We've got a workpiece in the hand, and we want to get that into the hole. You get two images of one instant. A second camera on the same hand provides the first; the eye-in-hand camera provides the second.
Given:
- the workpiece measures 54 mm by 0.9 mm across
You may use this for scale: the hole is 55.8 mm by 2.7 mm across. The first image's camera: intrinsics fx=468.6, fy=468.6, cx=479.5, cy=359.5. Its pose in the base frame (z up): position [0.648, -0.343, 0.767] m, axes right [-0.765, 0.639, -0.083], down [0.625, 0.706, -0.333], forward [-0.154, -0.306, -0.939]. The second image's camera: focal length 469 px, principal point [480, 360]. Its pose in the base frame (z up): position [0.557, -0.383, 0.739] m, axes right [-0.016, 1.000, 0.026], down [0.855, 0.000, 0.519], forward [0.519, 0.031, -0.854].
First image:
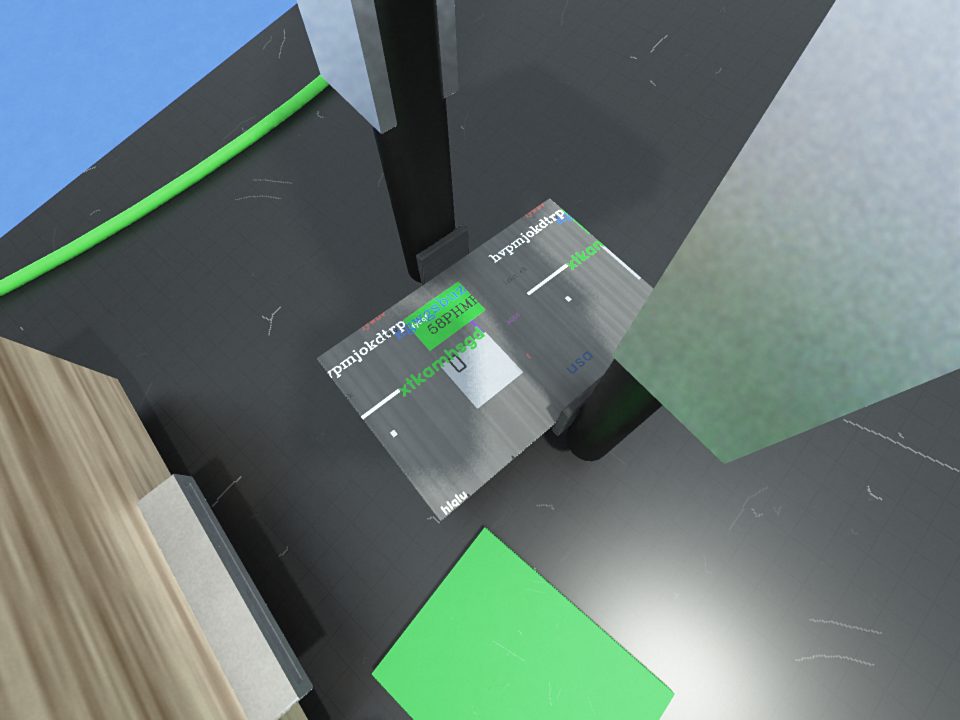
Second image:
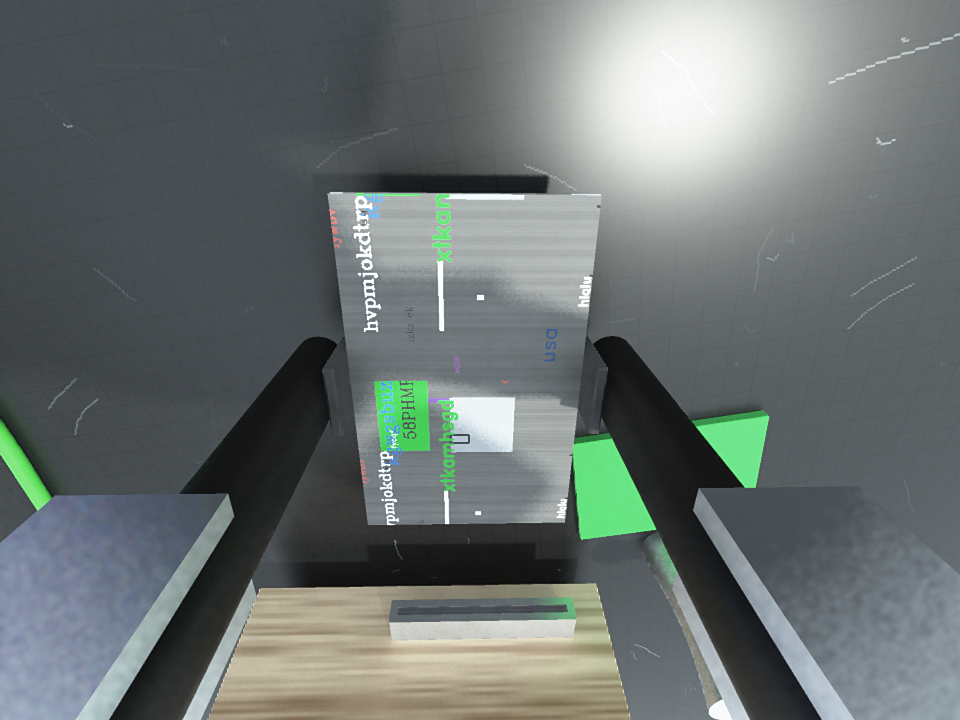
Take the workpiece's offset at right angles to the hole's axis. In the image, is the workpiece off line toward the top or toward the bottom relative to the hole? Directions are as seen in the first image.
Toward the top
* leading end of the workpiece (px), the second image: [466, 523]
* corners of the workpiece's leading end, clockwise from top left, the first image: [319, 362], [320, 363], [437, 516], [436, 516]
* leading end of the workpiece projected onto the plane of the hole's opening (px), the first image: [224, 556]
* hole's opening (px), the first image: [239, 575]
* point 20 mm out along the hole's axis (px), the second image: [484, 571]
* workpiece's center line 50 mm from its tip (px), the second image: [466, 358]
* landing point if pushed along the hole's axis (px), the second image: [466, 615]
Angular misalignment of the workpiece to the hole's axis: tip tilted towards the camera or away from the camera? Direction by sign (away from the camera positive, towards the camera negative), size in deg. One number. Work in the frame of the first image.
-6
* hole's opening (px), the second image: [483, 609]
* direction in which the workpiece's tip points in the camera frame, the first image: [-0.77, 0.59, -0.26]
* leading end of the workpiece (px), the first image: [374, 434]
